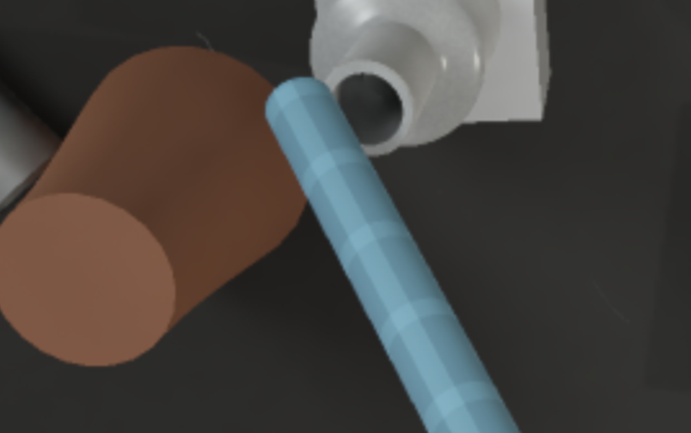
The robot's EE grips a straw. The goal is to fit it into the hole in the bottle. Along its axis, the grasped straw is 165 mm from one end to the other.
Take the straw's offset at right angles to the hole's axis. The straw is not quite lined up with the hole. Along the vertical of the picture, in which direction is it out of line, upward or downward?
Upward

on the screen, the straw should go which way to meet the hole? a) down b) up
a

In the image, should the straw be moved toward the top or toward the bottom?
Bottom

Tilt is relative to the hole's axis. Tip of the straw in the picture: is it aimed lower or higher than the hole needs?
higher

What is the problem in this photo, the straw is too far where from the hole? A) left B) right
A

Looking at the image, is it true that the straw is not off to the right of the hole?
Yes

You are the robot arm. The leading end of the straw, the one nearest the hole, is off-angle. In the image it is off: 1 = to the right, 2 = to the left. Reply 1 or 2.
2
